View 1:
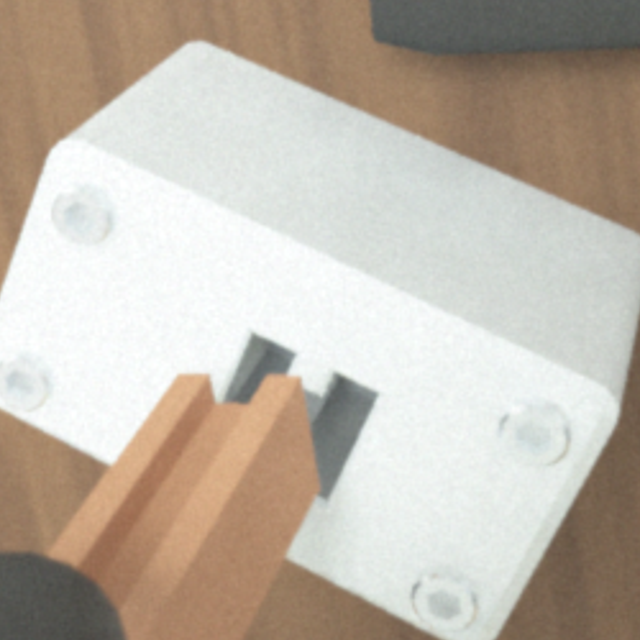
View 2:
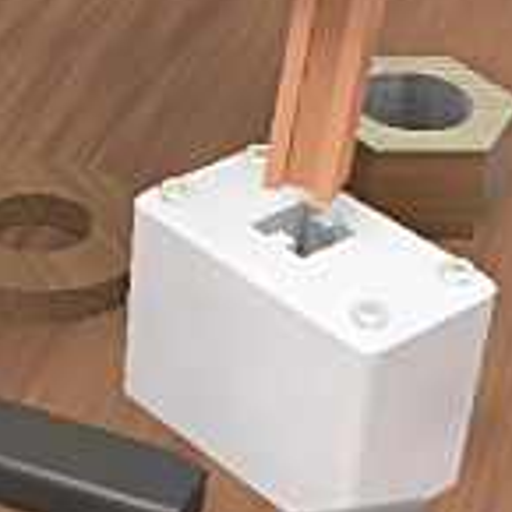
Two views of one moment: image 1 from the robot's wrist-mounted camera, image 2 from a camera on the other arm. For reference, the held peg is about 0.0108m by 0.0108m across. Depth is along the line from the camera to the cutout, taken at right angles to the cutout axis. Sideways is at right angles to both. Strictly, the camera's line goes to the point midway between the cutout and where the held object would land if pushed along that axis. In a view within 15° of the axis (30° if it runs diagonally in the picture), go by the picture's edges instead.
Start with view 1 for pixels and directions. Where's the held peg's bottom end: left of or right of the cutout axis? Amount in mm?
Left, 2.4 mm
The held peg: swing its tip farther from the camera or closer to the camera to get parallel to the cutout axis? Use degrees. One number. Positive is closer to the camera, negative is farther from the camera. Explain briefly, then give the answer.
Tip at x=248, y=430
20 mm back along its center line: x=165, y=565
If it were straight, that would be at x=174, y=547
The difference has a component of 20.9 px farther from the camera
At about 10.98 px/mm, that's 20.9 / 10.98 = 1.9 mm
Its back end leans asin(1.9 / 20) = 5° that way, so its tip points closer to the camera
Answer: -5
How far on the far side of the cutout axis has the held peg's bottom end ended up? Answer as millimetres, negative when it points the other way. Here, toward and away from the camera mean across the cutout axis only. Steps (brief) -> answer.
View 1: tip at x=248, y=430, cutout at x=289, y=419
View 2: tip at x=305, y=182, cutout at x=303, y=227
Let g be the gap along the axis, d the offset away from view 1's camera, and s the offset to the right in view 1
s ≈ -2.4 mm
In view 1 it looks 2.5 mm out along the axis: 0.5 g + 0.87 d + 0.01 s = 2.5
In view 2 it looks 6.8 mm out along the axis: 0.85 g + 0.35 d + 0.38 s = 6.8
Solving: g = 10.3 mm, d = -3.0 mm
Answer: -3.0
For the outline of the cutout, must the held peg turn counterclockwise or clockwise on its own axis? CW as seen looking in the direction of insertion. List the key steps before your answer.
Across its tip, its midline runs from x=189, y=427 to x=310, y=433
Matched to the cutout, that would run from x=191, y=401 to x=307, y=460
So it's rolled about 29° counterclockwise
Answer: Clockwise
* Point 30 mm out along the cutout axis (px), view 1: x=186, y=591
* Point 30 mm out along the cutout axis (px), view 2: x=324, y=53
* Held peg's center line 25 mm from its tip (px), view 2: x=335, y=28
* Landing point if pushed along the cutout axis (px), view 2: x=297, y=239
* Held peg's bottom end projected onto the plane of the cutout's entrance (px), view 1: x=280, y=380
